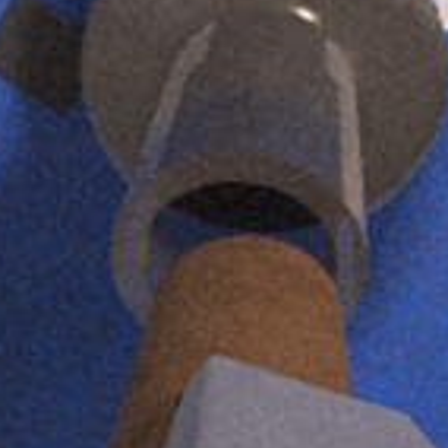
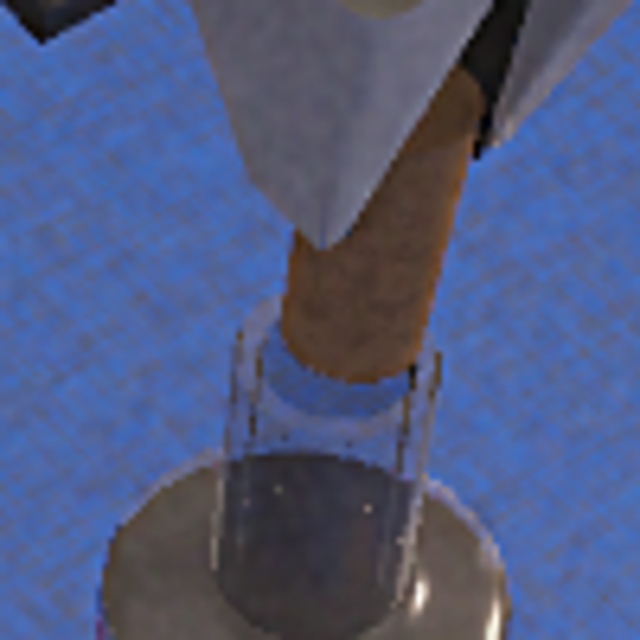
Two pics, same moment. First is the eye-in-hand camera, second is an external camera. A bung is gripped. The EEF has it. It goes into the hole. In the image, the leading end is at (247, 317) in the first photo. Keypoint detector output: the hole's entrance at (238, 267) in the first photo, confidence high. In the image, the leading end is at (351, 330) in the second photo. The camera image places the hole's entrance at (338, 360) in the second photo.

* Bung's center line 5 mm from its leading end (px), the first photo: (244, 349)
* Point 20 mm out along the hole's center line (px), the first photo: (217, 408)
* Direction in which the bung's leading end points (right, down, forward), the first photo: [0.08, -0.25, 0.96]
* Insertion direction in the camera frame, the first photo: [0.11, -0.31, 0.94]
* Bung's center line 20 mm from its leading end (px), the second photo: (375, 209)
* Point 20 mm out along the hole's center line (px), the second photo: (353, 246)
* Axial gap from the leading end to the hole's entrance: 6.8 mm
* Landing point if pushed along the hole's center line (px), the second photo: (346, 368)
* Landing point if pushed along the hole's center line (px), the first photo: (252, 275)

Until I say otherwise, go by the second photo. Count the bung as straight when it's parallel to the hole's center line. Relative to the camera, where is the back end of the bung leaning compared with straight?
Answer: Away from the camera

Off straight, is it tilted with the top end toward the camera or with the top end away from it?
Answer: Top away

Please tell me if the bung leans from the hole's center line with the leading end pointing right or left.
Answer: Left

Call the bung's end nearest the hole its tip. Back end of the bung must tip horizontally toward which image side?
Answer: Left

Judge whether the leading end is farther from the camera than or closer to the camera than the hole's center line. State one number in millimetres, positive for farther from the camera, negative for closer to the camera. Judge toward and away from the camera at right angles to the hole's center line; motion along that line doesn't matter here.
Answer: -1.2
